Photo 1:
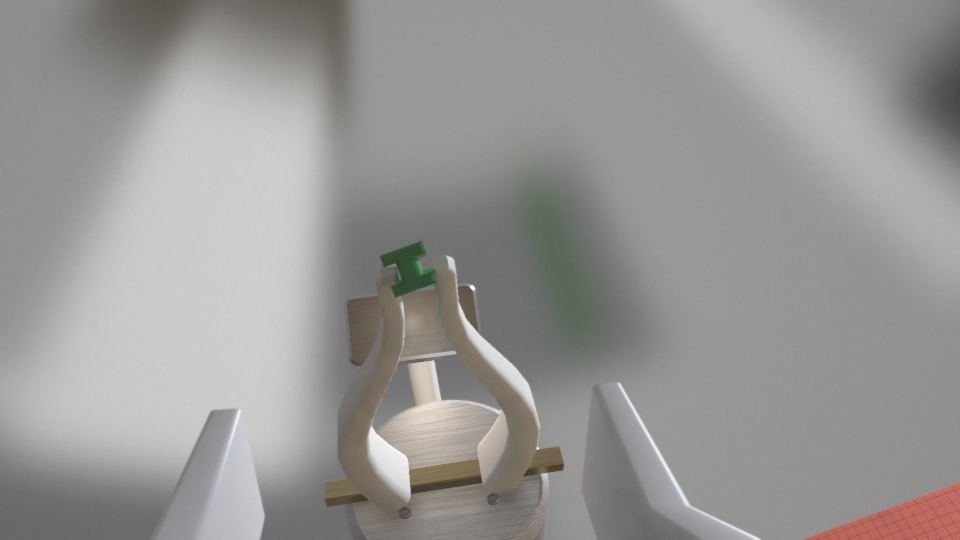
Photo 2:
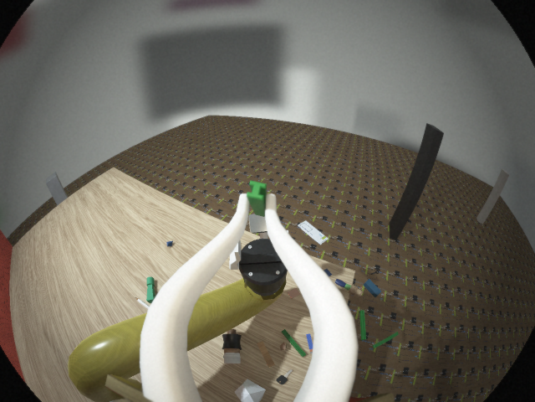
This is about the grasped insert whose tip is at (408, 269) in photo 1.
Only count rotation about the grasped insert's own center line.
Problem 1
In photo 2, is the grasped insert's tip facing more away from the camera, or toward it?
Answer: Away
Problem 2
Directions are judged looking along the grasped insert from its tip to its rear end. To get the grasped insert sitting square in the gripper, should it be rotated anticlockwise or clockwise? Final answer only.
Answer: Clockwise
